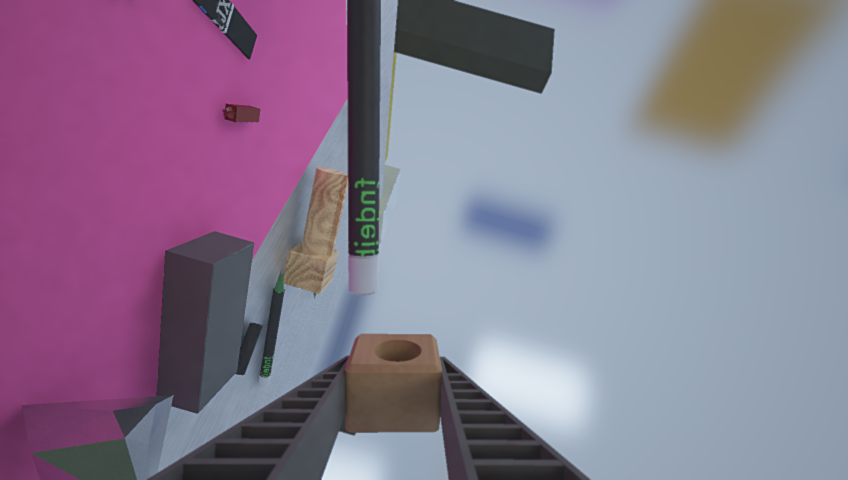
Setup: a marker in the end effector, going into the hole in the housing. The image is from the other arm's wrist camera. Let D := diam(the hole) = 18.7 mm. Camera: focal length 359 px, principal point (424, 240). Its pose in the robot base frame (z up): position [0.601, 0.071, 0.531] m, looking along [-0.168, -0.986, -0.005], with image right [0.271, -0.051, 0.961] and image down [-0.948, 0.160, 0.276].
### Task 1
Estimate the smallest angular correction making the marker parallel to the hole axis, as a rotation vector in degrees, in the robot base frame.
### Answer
[0, 0, 0]
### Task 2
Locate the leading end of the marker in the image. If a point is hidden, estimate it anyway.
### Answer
(363, 291)
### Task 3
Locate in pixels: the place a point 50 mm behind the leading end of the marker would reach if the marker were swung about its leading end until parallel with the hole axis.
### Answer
(363, 157)
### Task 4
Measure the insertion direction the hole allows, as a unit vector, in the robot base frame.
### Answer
[-0.97, 0.00, 0.24]
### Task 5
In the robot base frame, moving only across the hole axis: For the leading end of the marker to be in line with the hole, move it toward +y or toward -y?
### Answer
-y
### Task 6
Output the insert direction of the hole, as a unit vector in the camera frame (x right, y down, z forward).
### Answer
[-0.03, 0.99, 0.16]
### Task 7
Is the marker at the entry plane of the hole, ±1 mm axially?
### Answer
No
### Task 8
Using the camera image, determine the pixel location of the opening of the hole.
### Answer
(398, 350)
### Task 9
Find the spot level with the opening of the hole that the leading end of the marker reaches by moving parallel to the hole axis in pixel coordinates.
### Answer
(363, 349)
